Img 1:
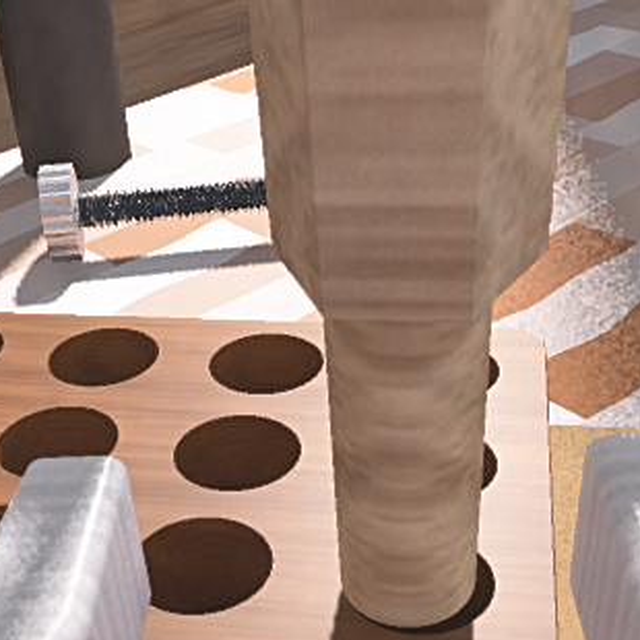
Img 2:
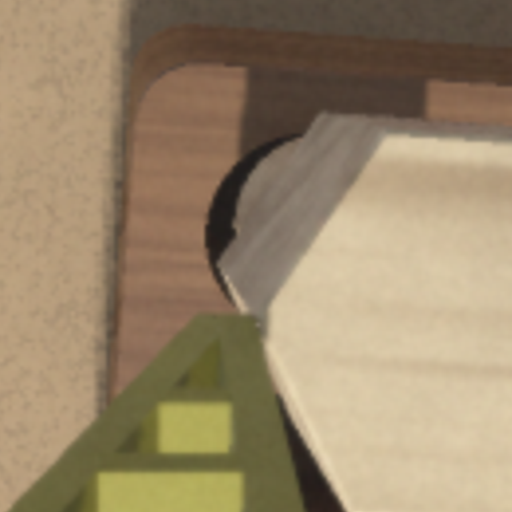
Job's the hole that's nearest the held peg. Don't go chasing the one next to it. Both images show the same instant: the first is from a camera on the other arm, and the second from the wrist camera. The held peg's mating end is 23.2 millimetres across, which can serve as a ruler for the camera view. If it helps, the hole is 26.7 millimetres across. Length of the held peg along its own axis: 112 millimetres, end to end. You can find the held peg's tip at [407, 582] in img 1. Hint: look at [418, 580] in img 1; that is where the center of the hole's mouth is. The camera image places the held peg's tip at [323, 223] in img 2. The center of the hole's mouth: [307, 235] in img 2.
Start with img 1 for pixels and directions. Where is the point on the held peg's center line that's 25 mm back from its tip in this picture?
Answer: [407, 478]

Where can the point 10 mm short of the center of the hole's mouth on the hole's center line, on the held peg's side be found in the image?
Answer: [419, 537]

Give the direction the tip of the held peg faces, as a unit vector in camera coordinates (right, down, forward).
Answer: [0.10, 0.72, 0.69]

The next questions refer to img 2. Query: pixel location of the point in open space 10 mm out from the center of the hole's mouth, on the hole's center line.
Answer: [314, 250]

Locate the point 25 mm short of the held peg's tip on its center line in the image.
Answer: [347, 240]

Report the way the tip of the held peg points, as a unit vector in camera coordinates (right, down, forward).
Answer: [-0.02, -0.12, 0.99]

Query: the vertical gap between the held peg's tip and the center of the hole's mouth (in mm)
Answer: 1.1

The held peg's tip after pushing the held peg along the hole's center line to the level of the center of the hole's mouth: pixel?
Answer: [322, 222]

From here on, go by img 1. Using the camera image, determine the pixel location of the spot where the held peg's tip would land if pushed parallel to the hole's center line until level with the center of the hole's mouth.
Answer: [407, 586]

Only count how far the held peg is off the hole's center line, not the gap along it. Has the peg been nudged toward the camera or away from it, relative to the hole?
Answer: Toward it

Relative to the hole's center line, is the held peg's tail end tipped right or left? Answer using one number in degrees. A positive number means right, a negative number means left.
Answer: -1

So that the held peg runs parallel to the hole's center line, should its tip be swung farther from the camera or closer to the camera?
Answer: Closer

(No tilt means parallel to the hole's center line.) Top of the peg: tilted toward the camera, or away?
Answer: Toward

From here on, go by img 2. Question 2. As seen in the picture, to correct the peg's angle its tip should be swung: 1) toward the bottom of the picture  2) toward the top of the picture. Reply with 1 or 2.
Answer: 2

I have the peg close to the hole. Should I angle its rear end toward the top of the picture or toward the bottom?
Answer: Bottom
